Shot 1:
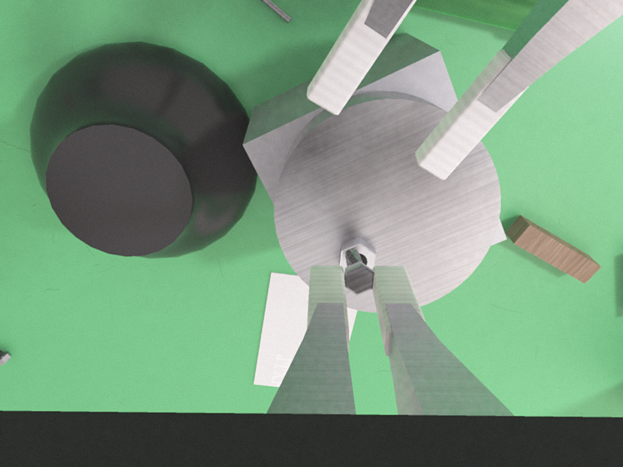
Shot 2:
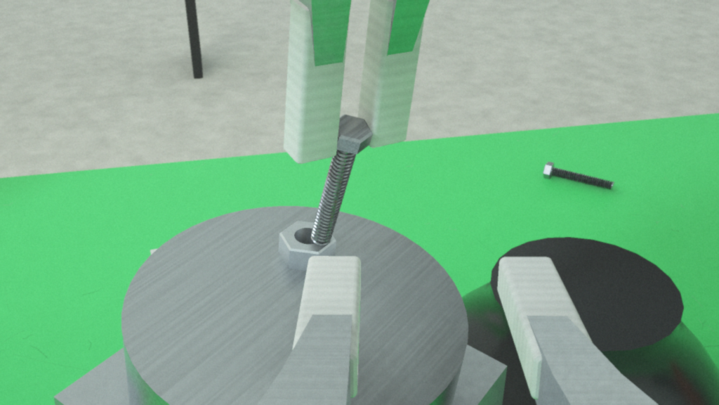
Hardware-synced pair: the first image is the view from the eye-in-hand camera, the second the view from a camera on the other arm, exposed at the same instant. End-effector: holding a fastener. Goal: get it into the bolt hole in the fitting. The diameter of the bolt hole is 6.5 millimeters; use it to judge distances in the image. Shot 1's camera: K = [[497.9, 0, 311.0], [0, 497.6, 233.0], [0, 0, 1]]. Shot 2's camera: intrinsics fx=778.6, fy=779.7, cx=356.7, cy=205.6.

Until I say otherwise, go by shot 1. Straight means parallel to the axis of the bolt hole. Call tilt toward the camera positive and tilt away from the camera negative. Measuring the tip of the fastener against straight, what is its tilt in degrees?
-13°
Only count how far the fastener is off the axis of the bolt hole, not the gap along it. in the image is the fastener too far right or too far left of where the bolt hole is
too far left
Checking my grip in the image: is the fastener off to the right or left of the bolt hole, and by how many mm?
Left, 1.5 mm
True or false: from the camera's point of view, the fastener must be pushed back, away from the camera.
True
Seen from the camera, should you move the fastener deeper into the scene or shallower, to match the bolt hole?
Deeper
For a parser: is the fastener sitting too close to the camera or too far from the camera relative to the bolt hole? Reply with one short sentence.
It is too close to the camera.
